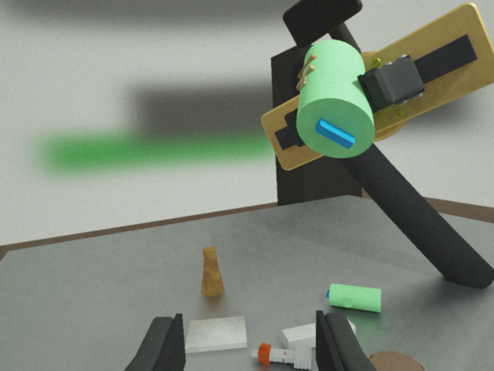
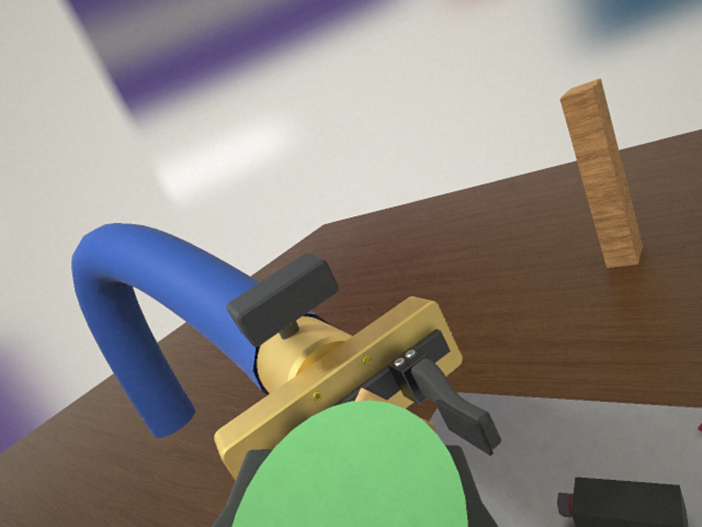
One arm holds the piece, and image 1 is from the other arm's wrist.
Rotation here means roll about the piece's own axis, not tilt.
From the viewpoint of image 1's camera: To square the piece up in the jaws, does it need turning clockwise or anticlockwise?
clockwise
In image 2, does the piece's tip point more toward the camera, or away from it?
away
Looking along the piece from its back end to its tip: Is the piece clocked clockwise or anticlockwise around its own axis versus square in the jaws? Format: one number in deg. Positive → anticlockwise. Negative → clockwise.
-28
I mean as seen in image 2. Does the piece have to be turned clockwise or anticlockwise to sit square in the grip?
anticlockwise
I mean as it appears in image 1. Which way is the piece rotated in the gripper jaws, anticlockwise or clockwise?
anticlockwise
